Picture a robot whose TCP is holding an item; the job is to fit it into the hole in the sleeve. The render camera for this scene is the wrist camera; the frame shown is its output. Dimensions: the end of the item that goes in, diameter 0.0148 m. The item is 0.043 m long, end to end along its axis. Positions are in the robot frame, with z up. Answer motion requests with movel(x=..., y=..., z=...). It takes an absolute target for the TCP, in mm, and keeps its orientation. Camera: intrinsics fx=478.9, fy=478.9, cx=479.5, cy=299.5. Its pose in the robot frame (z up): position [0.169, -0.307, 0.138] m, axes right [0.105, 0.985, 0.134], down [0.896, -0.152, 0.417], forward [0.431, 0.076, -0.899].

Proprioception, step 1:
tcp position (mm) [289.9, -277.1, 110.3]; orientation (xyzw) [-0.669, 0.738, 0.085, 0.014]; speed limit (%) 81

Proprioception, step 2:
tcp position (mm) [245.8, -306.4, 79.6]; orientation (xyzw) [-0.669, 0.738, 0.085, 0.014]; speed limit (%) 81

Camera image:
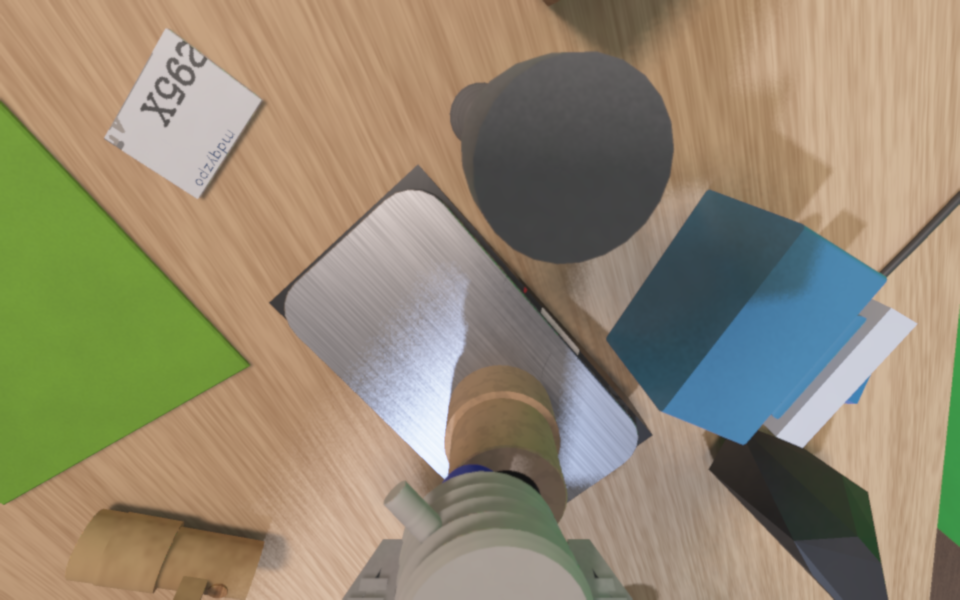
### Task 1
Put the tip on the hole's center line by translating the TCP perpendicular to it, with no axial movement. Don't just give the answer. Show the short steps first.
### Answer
Now at [245.8, -306.4, 79.6]
Move by [3.8, 7.6, 1.6]
x: 245.8 + 3.8 = 249.6
y: -306.4 + 7.6 = -298.8
z: 79.6 + 1.6 = 81.2
Final answer: movel(x=249.6, y=-298.8, z=81.2)
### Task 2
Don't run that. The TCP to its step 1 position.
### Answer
movel(x=289.9, y=-277.1, z=110.3)
